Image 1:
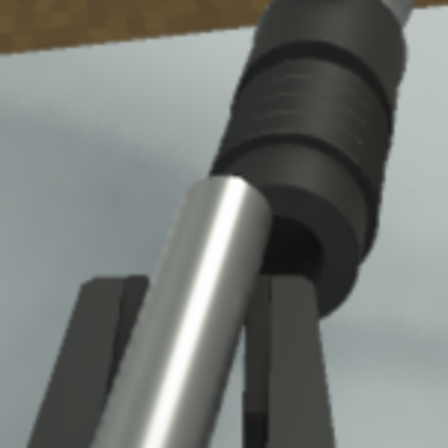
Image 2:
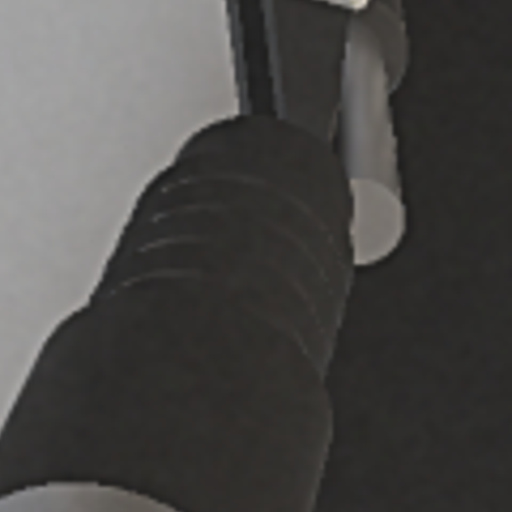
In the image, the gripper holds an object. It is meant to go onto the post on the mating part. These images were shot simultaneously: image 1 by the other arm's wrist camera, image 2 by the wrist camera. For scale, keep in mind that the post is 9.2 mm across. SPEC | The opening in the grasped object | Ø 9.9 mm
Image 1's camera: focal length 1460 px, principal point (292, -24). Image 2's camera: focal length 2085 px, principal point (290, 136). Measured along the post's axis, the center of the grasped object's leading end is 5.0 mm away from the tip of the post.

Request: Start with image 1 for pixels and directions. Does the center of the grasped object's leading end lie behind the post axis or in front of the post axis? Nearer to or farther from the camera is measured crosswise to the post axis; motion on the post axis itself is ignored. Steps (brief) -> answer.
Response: Image 1: leading end at (278, 258), post at (225, 214)
Image 2: leading end at (260, 198), post at (354, 222)
Let g be the gap along the axis, d the offset away from image 1's camera, and s the offset to the right in image 1
s ≈ 6.3 mm
In image 1 it looks -2.6 mm out along the axis: 0.65 g - 0.76 d + 0.03 s = -2.6
In image 2 it looks -8.2 mm across the axis (right is positive): -1.0 d - 0.04 s = -8.2
Solving: g = 5.0 mm, d = 7.9 mm
Final answer: Behind
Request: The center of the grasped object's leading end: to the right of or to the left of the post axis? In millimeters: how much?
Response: 6.3 mm right
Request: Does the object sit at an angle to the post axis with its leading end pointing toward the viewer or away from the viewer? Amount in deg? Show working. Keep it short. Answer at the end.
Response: Leading end at (278, 258)
50 mm back along its center line: (324, 71)
If it were straight, that would be at (342, 11)
The difference has a component of 58.9 px away from the viewer
At about 6.25 px/mm, that's 58.9 / 6.25 = 9.4 mm
Its rear end leans asin(9.4 / 50) = 11° that way, so its leading end points toward the viewer
Final answer: 11 deg toward
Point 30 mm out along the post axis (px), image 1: (277, 51)
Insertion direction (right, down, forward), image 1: [-0.16, 0.49, -0.86]
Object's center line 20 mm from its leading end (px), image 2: (215, 318)
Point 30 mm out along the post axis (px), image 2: (370, 403)
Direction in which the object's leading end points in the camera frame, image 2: [0.17, -0.46, 0.87]
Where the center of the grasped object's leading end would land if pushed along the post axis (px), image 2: (260, 172)
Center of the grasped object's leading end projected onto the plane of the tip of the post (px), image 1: (269, 290)
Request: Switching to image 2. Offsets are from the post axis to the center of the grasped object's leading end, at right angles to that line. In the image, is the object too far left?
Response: Yes
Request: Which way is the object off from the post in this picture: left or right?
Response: left
